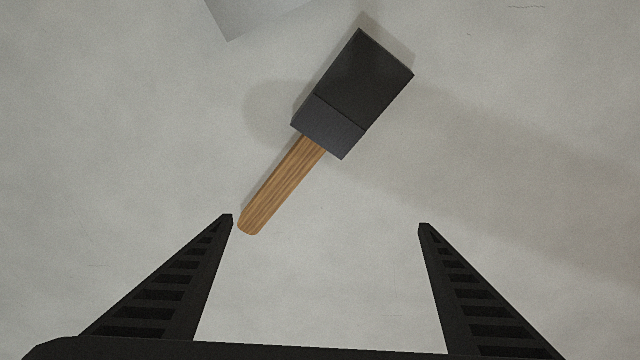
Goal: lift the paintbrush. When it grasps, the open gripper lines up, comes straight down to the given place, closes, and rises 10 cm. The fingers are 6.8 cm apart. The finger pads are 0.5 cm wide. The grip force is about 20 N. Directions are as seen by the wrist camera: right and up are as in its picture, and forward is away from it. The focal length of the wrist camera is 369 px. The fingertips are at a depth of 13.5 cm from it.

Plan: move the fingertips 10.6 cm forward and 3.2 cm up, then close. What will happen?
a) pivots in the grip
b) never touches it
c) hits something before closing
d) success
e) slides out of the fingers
b

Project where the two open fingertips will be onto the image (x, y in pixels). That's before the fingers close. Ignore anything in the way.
[270, 153] and [374, 157]
